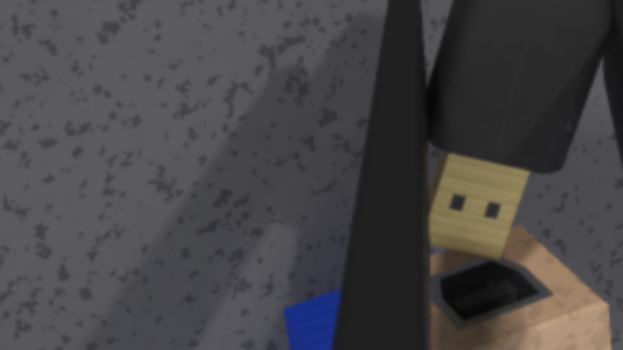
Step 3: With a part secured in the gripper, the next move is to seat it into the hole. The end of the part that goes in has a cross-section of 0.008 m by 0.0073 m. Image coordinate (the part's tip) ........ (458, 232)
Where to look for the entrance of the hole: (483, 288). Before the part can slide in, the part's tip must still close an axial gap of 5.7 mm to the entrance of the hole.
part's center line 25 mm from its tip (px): (528, 17)
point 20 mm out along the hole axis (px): (465, 113)
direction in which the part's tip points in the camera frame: [-0.24, 0.87, 0.43]
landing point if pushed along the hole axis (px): (464, 279)
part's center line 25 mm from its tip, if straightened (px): (434, 6)

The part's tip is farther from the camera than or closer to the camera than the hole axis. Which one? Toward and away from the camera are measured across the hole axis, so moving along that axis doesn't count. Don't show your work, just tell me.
farther

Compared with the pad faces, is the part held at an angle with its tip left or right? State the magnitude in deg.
left, 18.0°

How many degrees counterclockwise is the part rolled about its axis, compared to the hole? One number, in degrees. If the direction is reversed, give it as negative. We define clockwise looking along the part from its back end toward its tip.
-25.6

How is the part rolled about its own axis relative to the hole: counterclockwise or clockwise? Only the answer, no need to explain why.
clockwise

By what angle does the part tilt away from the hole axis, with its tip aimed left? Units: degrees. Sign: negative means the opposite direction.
+20.4

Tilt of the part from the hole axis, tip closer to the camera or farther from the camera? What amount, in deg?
farther, 3.4°

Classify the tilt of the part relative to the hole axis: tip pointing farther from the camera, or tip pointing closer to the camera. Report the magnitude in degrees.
farther, 3.4°
